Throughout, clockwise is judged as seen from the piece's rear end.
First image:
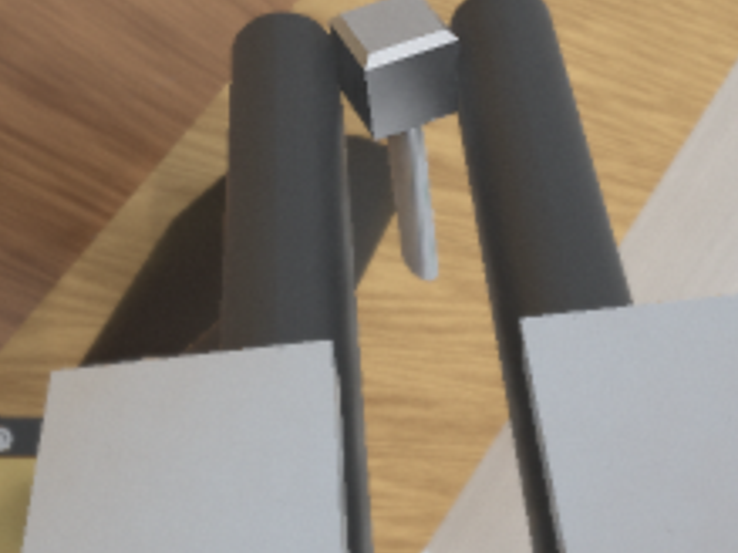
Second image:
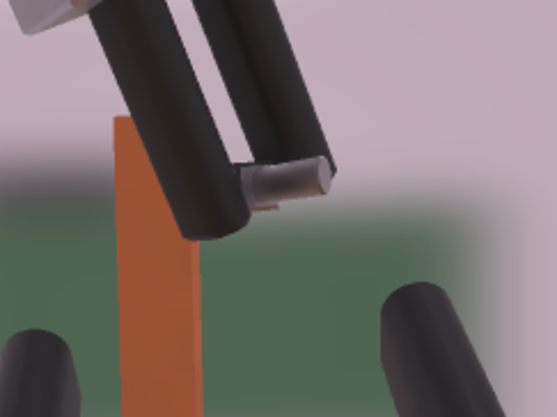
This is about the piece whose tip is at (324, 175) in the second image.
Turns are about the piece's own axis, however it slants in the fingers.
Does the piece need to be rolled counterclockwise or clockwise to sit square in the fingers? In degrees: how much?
Clockwise, 19 degrees

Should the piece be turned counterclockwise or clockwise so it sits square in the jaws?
Clockwise
